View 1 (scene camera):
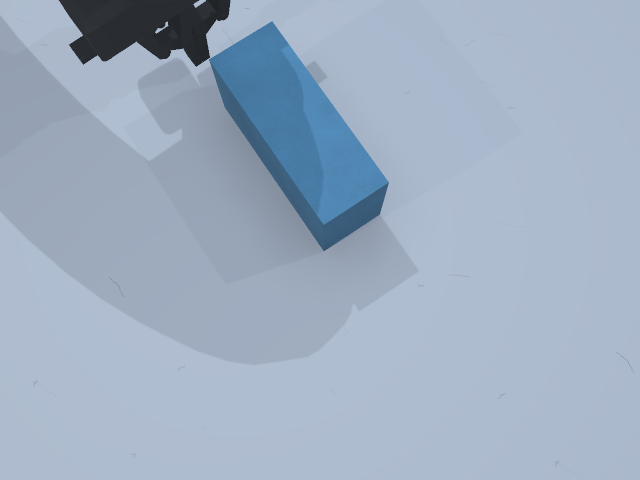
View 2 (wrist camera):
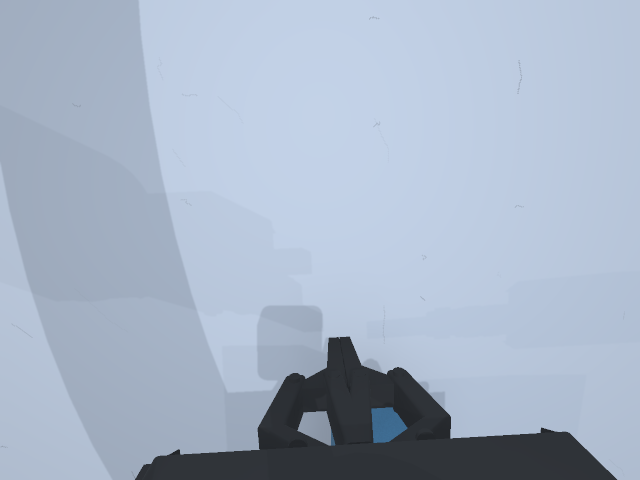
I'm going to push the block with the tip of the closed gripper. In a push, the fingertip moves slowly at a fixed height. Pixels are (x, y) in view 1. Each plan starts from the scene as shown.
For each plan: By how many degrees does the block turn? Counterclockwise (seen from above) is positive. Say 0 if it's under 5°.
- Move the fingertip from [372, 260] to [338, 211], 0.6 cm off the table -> 0
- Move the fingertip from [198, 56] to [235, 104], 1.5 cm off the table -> 0
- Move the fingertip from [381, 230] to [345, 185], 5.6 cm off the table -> 0
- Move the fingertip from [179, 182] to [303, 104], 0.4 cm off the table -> -56
